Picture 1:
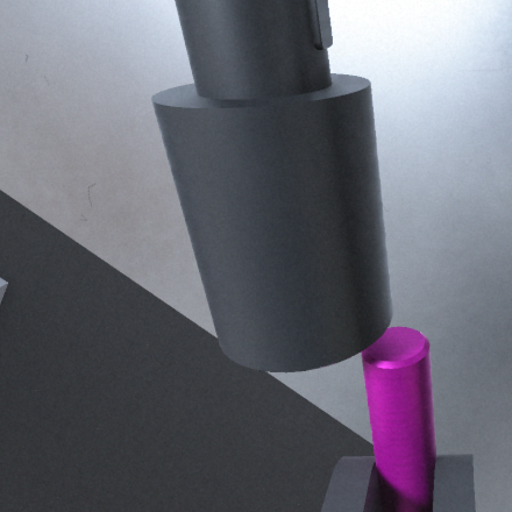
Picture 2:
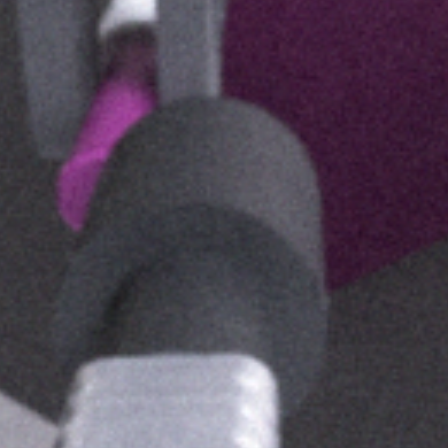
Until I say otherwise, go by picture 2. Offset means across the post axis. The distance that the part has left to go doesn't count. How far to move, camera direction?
2.3 mm away from the camera.
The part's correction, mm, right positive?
-7.2 mm
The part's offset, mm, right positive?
7.2 mm
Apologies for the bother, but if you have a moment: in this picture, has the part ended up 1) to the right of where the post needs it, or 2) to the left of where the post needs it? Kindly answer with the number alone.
1
